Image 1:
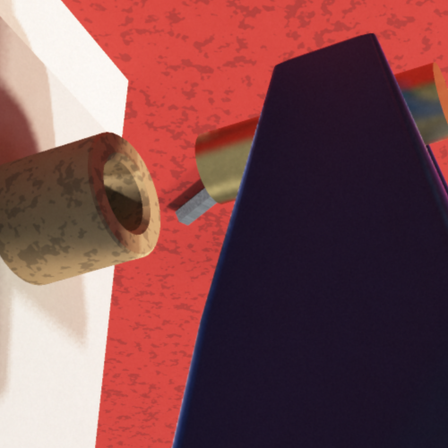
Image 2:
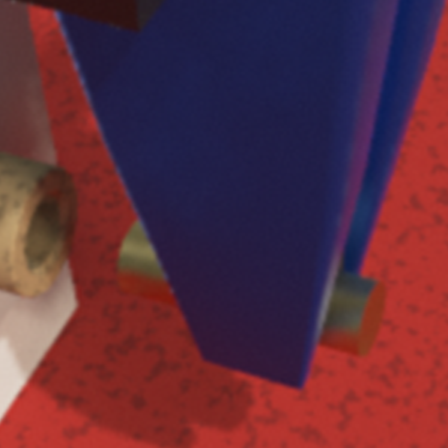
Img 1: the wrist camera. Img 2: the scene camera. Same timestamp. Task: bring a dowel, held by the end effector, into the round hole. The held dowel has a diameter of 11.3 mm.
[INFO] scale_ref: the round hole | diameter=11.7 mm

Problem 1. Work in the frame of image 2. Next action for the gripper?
It's lined up and straight, so slide it straight in.

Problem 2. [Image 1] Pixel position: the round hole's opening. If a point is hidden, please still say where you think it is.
(127, 193)

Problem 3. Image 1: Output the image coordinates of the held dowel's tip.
(212, 168)

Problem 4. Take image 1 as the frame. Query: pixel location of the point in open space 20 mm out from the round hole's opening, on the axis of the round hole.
(243, 158)

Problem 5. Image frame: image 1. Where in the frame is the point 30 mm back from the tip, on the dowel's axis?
(396, 114)

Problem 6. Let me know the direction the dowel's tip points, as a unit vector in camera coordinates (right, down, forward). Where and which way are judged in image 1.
[-0.94, 0.26, 0.20]

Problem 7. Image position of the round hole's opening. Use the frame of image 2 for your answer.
(46, 233)

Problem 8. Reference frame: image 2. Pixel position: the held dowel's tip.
(134, 255)

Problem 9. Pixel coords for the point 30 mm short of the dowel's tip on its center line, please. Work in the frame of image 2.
(322, 305)

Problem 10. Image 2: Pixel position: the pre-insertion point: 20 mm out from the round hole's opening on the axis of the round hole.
(166, 264)

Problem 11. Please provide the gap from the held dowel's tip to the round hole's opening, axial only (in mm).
14.8 mm

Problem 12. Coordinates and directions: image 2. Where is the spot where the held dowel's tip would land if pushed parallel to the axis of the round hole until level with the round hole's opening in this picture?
(46, 232)

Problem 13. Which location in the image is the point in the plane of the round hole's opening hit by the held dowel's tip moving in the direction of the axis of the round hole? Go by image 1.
(127, 194)

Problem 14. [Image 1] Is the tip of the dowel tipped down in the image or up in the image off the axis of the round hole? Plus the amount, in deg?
0 deg

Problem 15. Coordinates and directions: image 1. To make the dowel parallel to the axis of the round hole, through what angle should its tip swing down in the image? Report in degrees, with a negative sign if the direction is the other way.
0
